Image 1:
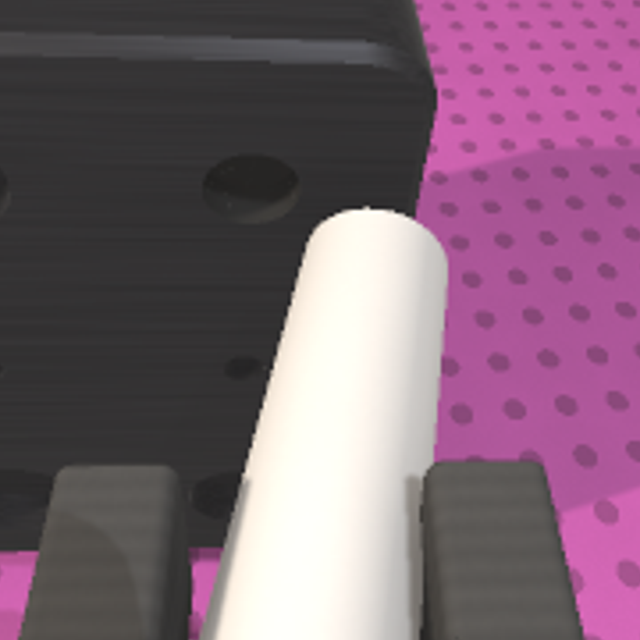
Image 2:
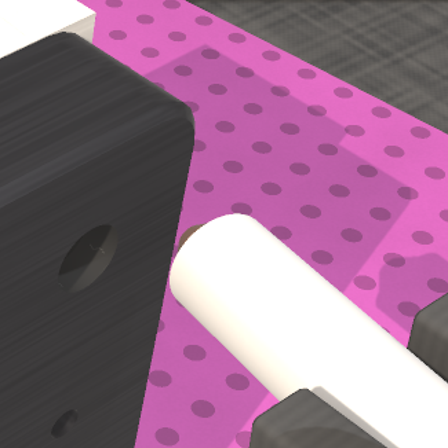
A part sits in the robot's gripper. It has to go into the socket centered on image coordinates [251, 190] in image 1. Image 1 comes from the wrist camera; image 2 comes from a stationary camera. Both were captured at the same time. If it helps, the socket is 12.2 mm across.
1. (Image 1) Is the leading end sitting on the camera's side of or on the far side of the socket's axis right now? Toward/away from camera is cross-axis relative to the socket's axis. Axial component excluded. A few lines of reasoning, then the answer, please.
Image 1: leading end at (382, 229), socket at (251, 190)
Image 2: leading end at (192, 238), socket at (88, 259)
Let g be the gap along the axis, d the offset away from image 1's camera, and s the offset to the right in image 1
s ≈ 15.5 mm
In image 1 it looks 4.8 mm out along the axis: 0.71 g + 0.7 d - 0.07 s = 4.8
In image 2 it looks -11.9 mm across the axis (down is positive): 0.54 d - 0.84 s = -11.9
Solving: g = 6.2 mm, d = 2.1 mm
Answer: Far side
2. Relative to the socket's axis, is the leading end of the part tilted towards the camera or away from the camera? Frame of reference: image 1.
Away
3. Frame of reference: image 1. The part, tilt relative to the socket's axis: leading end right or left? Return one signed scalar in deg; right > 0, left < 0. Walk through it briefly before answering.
Leading end at (382, 229)
30 mm back along its center line: (345, 440)
If it were straight, that would be at (418, 469)
The difference has a component of 71.4 px left
At about 10.74 px/mm, that's 71.4 / 10.74 = 6.6 mm
Its rear end leans asin(6.6 / 30) = 13° that way, so its leading end points right
Answer: 13
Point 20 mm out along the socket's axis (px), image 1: (251, 325)
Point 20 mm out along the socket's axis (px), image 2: (187, 335)
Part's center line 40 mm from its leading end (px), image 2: (366, 398)
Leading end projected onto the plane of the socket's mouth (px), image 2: (162, 217)
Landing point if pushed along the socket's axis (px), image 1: (376, 191)
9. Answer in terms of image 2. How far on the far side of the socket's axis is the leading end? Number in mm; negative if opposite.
10.4
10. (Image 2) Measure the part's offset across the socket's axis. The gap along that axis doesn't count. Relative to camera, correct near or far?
Near
